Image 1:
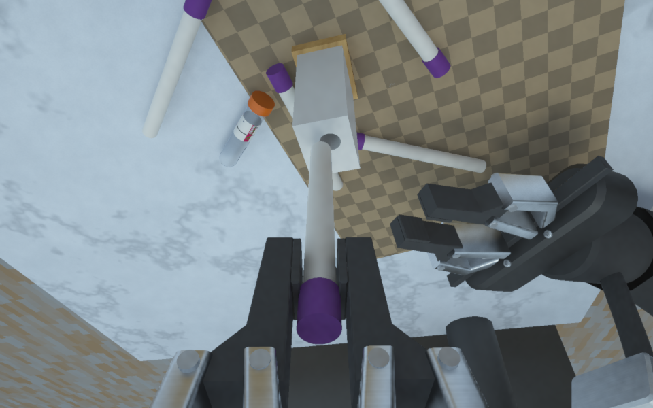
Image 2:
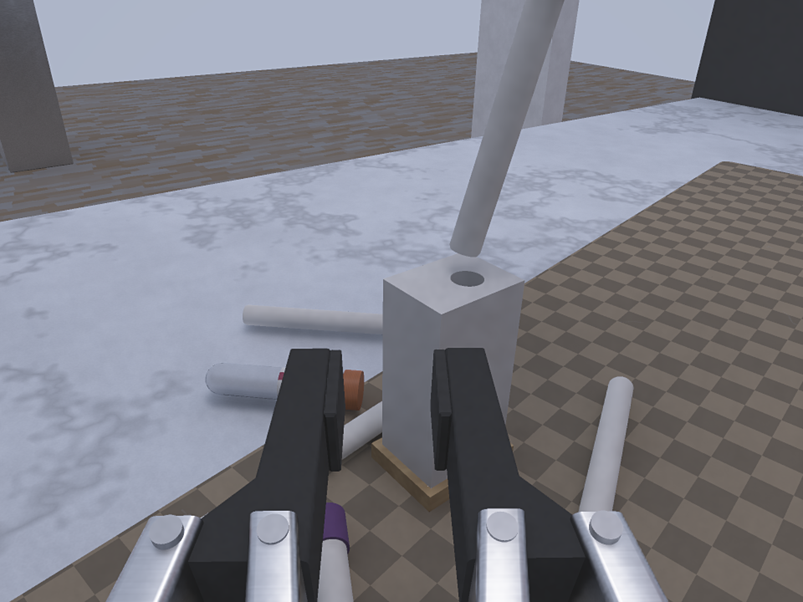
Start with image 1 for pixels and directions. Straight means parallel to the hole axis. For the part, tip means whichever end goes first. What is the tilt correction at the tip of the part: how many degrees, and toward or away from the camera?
16° toward the camera
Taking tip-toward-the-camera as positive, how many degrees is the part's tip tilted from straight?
-16 degrees
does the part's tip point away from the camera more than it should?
yes
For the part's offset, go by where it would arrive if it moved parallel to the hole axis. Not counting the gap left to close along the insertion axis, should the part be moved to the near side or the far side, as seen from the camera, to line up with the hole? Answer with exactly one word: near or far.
far
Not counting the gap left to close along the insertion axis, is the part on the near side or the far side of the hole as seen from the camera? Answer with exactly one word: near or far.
near
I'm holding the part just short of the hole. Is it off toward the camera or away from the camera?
It's off toward the camera.
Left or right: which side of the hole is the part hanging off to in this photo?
left
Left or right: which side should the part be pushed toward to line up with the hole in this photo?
right
